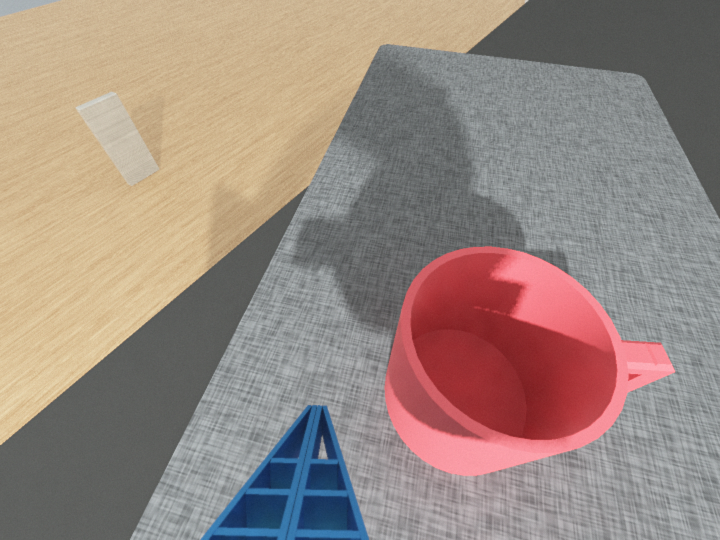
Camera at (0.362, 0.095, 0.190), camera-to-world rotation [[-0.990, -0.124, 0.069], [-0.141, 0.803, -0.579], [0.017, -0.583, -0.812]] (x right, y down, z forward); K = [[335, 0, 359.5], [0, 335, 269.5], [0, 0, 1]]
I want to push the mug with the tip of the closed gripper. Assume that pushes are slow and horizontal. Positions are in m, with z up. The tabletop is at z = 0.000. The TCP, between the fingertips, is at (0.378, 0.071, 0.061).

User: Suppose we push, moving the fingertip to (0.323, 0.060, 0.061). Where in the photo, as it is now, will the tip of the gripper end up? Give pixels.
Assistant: (472, 413)

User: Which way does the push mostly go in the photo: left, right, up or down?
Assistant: right

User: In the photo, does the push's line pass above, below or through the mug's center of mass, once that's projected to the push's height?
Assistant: Below it

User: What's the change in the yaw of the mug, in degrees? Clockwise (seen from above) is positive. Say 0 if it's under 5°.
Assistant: -13

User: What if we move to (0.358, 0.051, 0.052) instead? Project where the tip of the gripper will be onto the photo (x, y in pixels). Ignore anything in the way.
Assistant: (377, 382)

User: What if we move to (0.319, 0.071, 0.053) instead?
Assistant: (477, 449)
